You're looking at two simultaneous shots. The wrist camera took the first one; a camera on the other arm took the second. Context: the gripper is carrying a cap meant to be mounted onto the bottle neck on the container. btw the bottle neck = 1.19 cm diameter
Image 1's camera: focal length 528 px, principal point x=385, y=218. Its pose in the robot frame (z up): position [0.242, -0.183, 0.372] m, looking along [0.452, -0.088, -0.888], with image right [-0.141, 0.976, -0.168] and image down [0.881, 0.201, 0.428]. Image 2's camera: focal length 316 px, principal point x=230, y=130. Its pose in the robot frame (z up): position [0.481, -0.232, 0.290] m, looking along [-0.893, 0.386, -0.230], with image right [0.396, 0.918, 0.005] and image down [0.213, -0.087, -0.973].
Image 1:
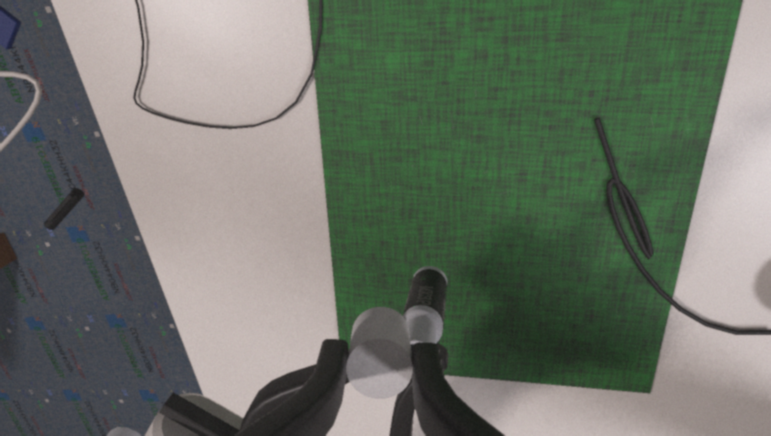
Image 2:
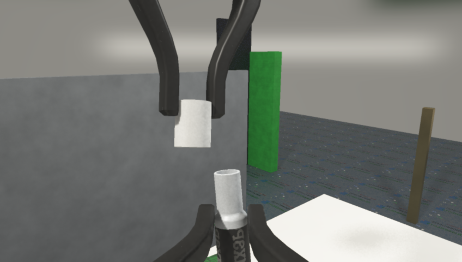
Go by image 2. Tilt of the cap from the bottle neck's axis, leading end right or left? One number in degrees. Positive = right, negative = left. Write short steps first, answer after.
Leading end at x=192, y=147
20 mm back along its center line: x=193, y=105
If it were straight, that would be at x=188, y=104
The difference has a component of 4.6 px right
At about 2.14 px/mm, that's 4.6 / 2.14 = 2.1 mm
Its tail end leans asin(2.1 / 20) = 6° that way, so its leading end points left
=> -6
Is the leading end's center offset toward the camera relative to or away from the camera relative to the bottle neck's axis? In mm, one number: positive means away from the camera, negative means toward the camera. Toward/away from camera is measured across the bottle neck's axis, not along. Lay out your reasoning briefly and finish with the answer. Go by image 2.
Image 2: leading end at x=192, y=147, bottle neck at x=226, y=171
Image 1: leading end at x=380, y=333, bottle neck at x=415, y=357
Let g be the gap along the axis, d the offset away from image 2's camera, and s the offset to the right in image 2
s ≈ -14.8 mm
In image 2 it looks 12.8 mm out along the axis: 0.98 g + 0.19 d + 0.01 s = 12.8
In image 1 it looks -4.7 mm out along the axis: 0.5 g - 0.82 d + 0.29 s = -4.7
Solving: g = 11.7 mm, d = 7.6 mm
=> 7.6
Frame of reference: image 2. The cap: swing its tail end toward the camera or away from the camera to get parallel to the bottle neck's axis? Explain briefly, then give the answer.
If it were straight, the cap would be seen about 84° from end-on
It's seen about 90° from end-on
Its tail end leans 90 - 84 = 6° away from the camera, so its leading end points toward the camera
=> Toward
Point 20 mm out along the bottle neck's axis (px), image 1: x=409, y=392
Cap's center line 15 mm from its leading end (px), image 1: x=379, y=357
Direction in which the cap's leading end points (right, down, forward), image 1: [0.01, -0.22, 0.98]
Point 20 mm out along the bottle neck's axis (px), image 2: x=223, y=128
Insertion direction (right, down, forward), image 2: [0.08, 0.99, 0.06]
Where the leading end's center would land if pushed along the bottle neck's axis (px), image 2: x=194, y=172
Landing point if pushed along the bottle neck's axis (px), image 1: x=386, y=316
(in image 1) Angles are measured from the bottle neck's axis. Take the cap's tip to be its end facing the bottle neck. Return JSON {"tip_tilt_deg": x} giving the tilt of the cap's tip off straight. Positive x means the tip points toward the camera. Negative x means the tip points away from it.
{"tip_tilt_deg": -4}
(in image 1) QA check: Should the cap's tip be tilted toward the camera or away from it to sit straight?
The tip should be tilted 4° toward the camera.
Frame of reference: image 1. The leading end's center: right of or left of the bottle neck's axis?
Left
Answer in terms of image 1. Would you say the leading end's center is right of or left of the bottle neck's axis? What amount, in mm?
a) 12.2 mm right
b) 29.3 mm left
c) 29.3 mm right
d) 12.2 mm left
d
